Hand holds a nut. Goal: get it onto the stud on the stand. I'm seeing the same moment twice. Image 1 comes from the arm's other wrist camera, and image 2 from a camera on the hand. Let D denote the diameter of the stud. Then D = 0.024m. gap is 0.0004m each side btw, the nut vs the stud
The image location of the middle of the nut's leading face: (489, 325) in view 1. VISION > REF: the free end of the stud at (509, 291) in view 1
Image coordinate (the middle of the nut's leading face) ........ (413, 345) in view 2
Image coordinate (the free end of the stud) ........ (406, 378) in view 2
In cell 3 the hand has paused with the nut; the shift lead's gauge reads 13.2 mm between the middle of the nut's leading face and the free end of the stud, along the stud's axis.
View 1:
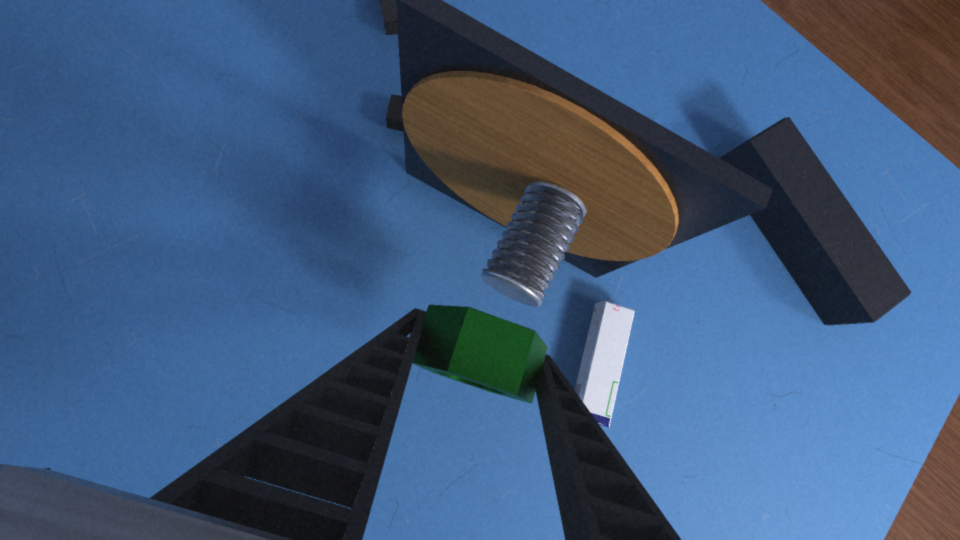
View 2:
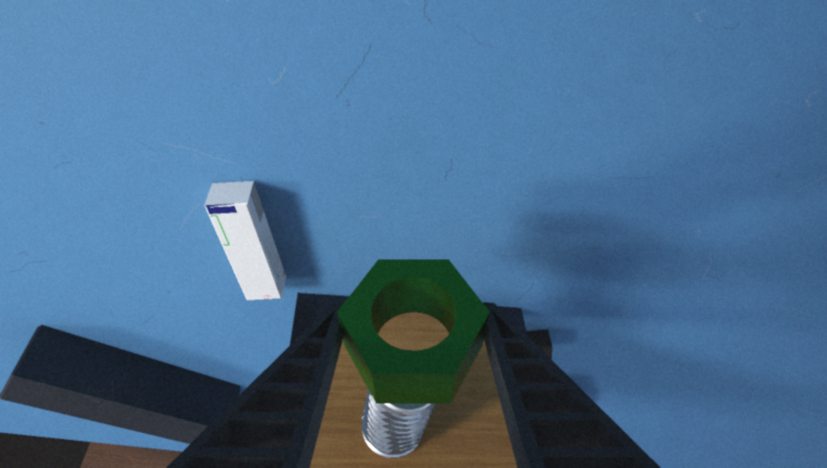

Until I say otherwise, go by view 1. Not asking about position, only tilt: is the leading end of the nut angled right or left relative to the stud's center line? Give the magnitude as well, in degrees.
left, 10°
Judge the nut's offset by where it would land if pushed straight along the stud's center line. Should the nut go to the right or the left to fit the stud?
It should go to the right.
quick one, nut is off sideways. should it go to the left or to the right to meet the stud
to the right
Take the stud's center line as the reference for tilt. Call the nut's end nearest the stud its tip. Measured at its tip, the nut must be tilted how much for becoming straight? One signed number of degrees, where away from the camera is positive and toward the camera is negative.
-3°
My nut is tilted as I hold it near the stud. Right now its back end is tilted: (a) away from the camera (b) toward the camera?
b
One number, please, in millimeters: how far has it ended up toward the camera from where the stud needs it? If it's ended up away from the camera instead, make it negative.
-4 mm
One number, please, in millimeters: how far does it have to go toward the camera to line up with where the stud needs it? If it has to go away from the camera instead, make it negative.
+4 mm
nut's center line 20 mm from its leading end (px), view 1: (471, 381)
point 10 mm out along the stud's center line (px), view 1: (496, 317)
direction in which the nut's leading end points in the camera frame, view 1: [0.30, -0.91, 0.28]
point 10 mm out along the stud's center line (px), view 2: (411, 362)
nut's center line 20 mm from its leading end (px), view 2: (413, 312)
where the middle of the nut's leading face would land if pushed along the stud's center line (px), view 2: (407, 366)
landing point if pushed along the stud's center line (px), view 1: (506, 292)
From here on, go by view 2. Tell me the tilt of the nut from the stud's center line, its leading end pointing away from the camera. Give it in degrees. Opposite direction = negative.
7
